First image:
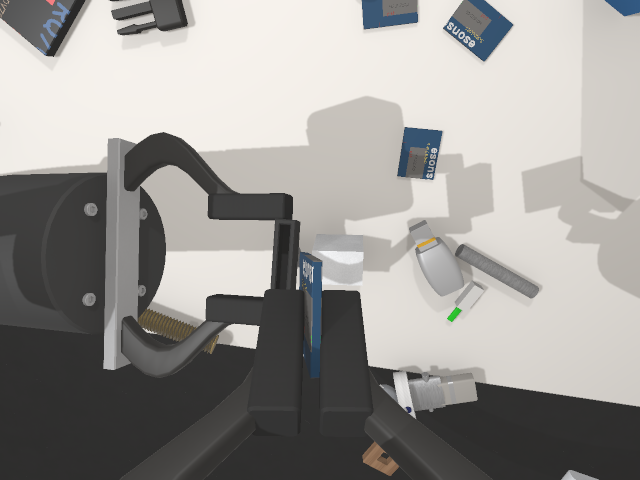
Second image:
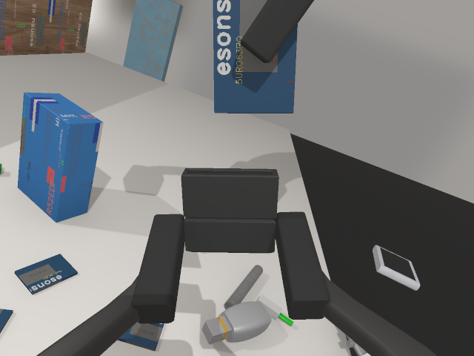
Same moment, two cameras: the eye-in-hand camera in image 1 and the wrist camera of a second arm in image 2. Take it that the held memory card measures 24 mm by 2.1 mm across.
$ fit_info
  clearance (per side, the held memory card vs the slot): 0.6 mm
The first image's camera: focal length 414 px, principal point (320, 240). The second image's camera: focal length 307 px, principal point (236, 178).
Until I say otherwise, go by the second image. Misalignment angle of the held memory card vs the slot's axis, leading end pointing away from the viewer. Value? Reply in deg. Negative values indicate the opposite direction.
-8

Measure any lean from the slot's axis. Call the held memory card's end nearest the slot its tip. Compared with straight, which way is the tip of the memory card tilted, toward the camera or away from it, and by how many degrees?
Toward the camera, 8°

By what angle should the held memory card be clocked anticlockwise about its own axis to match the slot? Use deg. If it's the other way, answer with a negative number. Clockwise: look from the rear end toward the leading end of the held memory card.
-3

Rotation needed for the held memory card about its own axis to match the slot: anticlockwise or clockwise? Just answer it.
Clockwise

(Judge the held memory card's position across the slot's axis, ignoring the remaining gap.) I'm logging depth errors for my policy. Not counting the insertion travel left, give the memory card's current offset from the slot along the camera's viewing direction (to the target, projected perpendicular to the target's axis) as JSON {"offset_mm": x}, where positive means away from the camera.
{"offset_mm": 7.7}

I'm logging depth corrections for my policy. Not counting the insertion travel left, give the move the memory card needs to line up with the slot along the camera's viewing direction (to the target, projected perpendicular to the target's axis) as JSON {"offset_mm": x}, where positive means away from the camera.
{"offset_mm": -7.7}
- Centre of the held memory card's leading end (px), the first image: (302, 295)
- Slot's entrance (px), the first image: (282, 264)
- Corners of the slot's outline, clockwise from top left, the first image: (279, 224), (290, 224), (285, 303), (274, 303)
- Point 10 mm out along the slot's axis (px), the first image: (279, 266)
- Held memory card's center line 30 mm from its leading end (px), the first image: (315, 317)
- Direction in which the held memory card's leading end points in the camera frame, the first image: [-0.13, -0.03, 0.99]
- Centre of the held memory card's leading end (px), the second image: (253, 113)
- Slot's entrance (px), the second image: (230, 171)
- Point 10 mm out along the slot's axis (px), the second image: (230, 139)
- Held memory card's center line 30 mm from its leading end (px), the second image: (255, 4)
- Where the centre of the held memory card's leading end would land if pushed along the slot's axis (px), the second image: (252, 163)
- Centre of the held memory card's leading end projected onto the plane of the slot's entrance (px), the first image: (305, 287)

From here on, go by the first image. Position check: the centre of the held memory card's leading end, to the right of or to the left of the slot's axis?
Right

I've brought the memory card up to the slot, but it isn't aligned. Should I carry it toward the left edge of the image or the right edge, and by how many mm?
The left edge, 7.2 mm

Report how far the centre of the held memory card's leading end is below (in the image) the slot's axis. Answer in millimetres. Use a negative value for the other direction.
7.4

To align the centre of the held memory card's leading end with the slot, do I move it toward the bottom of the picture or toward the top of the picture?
Up
